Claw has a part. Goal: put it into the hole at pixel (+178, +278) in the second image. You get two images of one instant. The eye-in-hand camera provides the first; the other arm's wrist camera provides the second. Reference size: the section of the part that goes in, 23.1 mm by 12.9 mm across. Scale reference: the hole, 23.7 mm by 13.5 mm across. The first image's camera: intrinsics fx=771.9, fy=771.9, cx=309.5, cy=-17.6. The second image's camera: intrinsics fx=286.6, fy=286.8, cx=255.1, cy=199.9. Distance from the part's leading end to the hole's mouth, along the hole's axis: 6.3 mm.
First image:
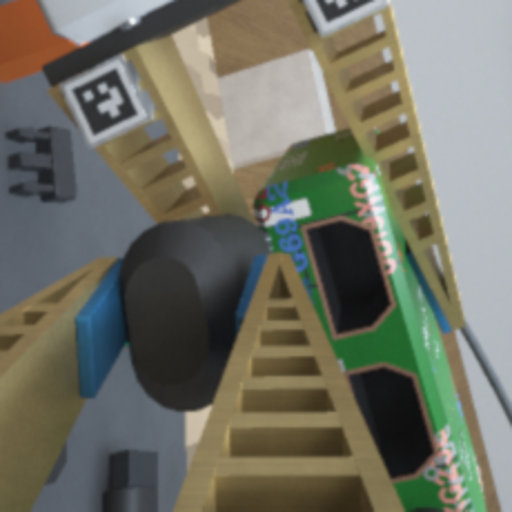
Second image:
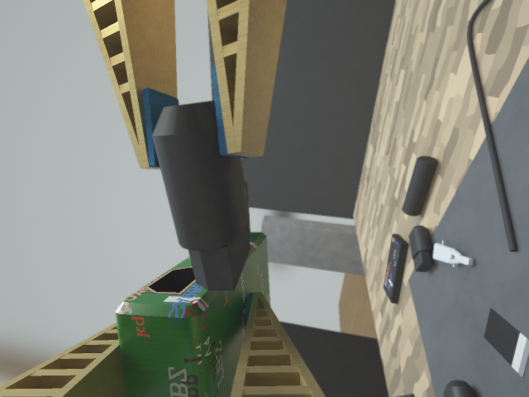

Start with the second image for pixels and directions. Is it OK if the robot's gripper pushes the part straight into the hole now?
Not yet. Tilt the part's back end 7° right and 13° to the far side, pivoting on its leading end. Move the part 15.4 mm left and 14.1 mm to the far side. Then slide it straight in.
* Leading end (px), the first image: (249, 280)
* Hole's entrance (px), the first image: (350, 274)
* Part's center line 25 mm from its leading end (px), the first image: (215, 296)
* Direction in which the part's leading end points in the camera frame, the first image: [0.17, 0.25, 0.95]
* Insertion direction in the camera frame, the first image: [0.12, -0.01, 0.99]
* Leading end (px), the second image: (224, 268)
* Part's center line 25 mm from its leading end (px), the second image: (210, 194)
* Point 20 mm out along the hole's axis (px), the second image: (173, 223)
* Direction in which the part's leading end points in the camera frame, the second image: [0.13, 0.93, 0.34]
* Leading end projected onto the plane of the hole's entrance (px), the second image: (225, 287)
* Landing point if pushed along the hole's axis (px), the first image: (255, 268)
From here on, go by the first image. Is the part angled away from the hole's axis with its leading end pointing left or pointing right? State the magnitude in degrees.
8° right
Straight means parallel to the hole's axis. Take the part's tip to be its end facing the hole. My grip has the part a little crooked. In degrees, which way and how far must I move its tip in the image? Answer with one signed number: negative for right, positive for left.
8°
